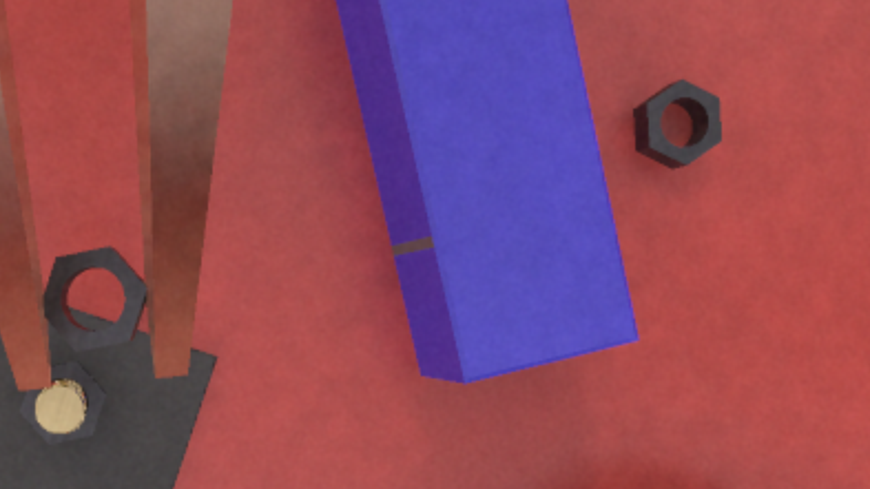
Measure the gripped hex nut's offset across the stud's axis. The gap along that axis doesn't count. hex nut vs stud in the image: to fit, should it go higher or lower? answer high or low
low
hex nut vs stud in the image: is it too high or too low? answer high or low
high
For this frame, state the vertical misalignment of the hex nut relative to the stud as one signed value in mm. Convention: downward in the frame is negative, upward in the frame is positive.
+12.6 mm
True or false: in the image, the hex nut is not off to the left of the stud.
True
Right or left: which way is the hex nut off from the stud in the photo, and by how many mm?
Right, 4.5 mm
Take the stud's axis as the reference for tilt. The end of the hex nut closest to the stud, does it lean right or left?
It leans right.
